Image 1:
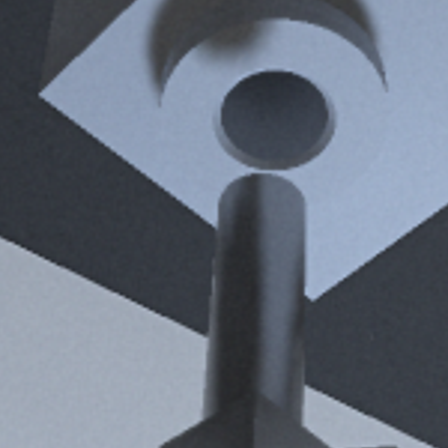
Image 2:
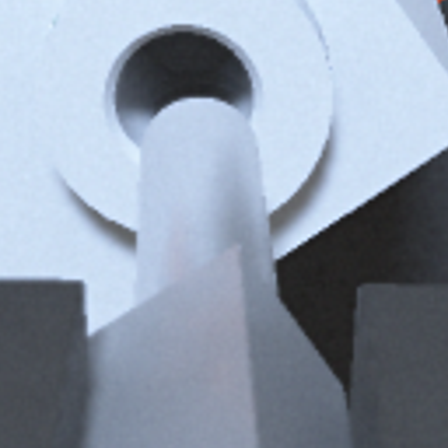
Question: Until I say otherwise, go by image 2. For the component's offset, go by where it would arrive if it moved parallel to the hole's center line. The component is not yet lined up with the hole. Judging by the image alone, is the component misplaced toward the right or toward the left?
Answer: Toward the right
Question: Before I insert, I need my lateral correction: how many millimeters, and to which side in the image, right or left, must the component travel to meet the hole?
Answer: 2 mm, left
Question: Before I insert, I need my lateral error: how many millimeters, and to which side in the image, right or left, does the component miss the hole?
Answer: 2 mm, right
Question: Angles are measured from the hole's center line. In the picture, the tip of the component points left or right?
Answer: left
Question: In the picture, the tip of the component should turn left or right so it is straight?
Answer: right
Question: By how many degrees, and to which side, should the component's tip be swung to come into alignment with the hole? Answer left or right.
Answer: 2.2 degrees, right
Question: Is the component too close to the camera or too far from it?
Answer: Too close
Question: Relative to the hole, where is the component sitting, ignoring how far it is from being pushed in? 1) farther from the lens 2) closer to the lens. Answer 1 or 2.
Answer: 2
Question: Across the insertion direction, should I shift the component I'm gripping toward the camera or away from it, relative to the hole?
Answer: I should shift it away from the camera.
